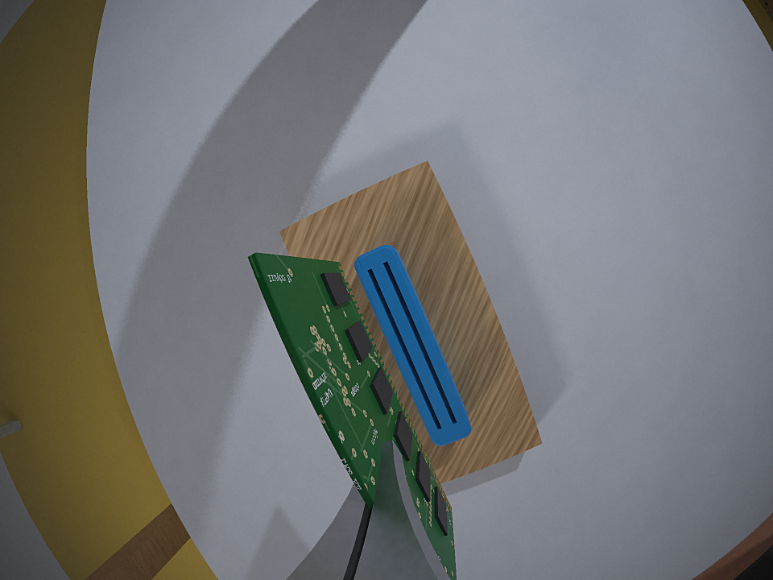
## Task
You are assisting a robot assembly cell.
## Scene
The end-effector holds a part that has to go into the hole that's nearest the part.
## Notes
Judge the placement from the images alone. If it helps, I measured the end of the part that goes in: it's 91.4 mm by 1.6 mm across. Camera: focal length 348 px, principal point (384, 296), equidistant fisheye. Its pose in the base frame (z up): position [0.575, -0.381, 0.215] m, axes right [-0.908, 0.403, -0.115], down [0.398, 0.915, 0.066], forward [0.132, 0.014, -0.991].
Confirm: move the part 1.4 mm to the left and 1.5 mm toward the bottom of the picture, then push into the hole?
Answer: Yes. It's already straight, so go ahead.
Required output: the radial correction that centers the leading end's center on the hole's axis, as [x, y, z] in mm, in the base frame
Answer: [1.9, 0.8, 0.0]
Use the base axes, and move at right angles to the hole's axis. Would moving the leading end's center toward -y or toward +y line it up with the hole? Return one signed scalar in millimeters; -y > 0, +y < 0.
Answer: -0.8
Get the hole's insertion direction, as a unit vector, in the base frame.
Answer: [0.00, 0.00, -1.00]
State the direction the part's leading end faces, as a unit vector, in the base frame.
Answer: [0.00, 0.00, -1.00]
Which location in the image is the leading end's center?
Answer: (398, 399)
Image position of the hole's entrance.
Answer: (406, 353)
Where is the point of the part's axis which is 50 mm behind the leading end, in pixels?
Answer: (375, 496)
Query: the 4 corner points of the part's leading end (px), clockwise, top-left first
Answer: (337, 271), (342, 268), (449, 502), (445, 503)
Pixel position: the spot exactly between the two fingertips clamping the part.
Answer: (383, 449)
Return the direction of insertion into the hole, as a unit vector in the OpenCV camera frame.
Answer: [0.11, -0.07, 0.99]
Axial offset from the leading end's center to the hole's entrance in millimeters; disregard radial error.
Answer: Unclear from nearly end-on: probably 58 to 76 mm. A look from the side would settle it.
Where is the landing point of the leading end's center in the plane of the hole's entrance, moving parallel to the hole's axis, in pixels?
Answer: (408, 350)
